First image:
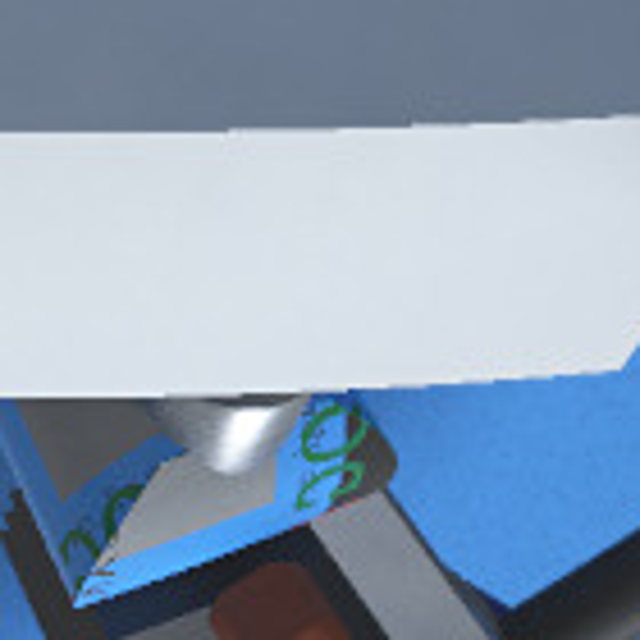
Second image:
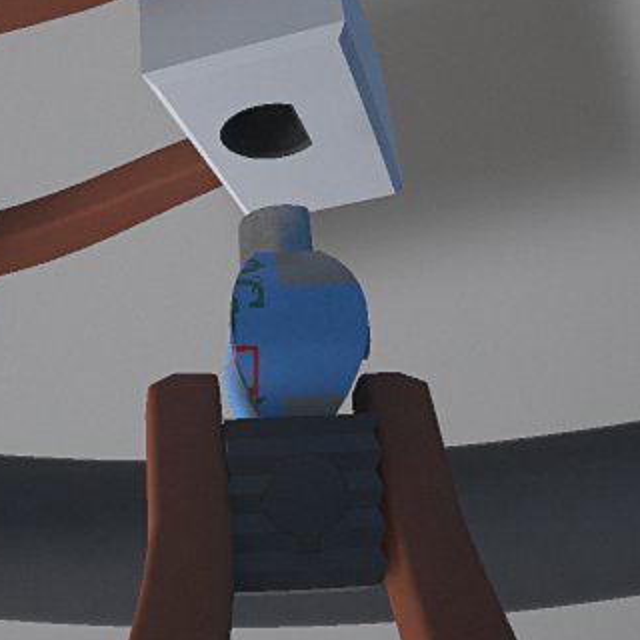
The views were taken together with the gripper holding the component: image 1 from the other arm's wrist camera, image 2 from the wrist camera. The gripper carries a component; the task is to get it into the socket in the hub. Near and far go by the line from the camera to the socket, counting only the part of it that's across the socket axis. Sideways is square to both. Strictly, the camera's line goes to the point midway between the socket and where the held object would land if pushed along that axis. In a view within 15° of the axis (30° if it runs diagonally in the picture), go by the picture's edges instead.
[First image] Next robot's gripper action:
Roll the component 20° counterclockwise, as seen from its rear end. Then push it straight in.
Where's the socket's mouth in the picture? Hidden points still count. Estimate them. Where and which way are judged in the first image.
[287, 226]
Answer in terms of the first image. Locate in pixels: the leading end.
[243, 336]
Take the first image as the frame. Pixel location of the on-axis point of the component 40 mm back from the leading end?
[135, 583]
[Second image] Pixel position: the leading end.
[280, 223]
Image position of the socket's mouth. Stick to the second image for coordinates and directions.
[270, 132]
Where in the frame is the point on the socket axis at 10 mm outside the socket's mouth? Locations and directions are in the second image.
[278, 202]
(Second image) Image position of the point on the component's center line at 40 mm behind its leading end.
[299, 567]
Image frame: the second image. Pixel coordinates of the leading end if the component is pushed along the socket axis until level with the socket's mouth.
[270, 132]
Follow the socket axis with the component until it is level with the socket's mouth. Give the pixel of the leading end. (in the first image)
[288, 226]
